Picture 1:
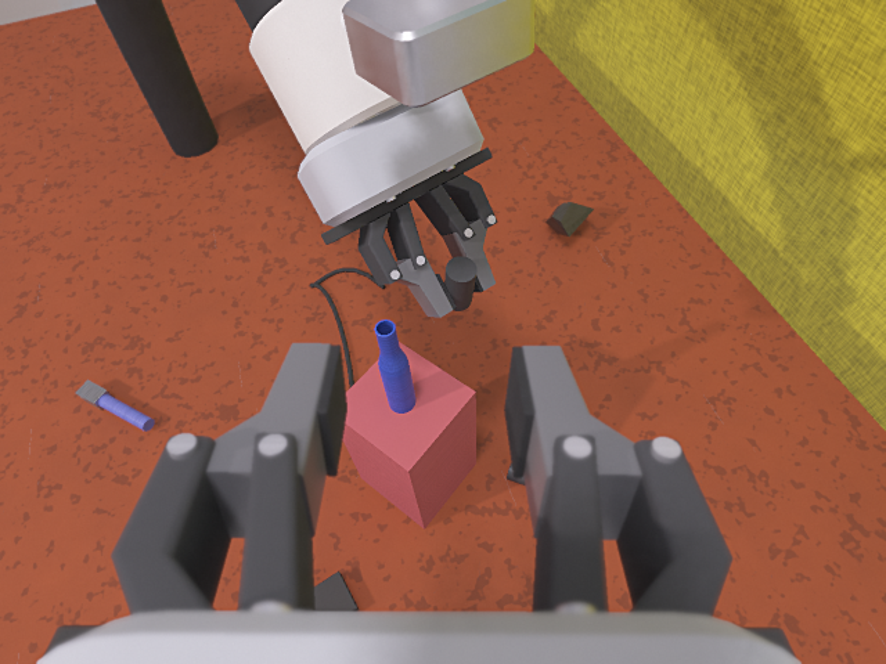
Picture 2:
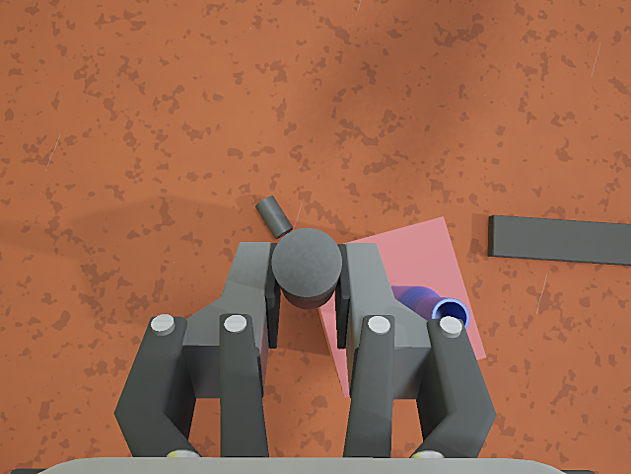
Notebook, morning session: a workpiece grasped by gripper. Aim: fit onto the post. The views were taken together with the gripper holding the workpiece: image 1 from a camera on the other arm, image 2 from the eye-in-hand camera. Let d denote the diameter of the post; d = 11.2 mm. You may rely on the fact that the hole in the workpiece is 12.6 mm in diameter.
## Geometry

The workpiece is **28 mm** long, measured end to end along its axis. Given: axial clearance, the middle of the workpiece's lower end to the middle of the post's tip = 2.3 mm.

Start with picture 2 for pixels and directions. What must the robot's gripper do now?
Tilt the workpiece's back end 8 deg toward the bottom of the picture, pivoting on its leading end. Shift the workpiece 41.0 mm to the right and 10.2 mm toward the bottom of the picture. Then guide it straight on.
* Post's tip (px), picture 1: (384, 327)
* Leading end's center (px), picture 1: (457, 299)
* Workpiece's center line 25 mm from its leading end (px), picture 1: (460, 273)
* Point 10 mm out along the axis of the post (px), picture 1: (382, 316)
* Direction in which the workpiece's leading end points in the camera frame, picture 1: [-0.03, 0.47, 0.88]
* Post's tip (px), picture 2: (450, 317)
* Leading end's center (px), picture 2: (308, 281)
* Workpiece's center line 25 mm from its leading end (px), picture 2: (307, 264)
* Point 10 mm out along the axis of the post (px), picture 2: (462, 320)
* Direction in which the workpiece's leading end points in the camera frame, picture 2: [0.00, 0.25, 0.97]
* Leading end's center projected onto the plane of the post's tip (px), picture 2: (308, 281)
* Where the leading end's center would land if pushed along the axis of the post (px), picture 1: (457, 301)
